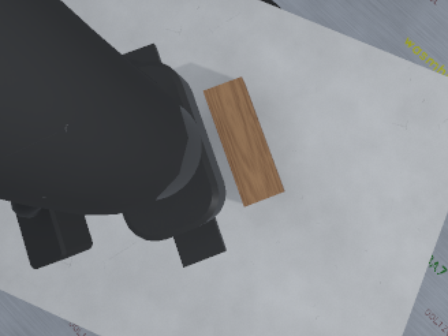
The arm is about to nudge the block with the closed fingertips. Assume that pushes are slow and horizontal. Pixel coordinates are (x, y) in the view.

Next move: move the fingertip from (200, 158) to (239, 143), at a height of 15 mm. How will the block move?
It slides along with almost no turn.

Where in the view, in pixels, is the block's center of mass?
(244, 141)
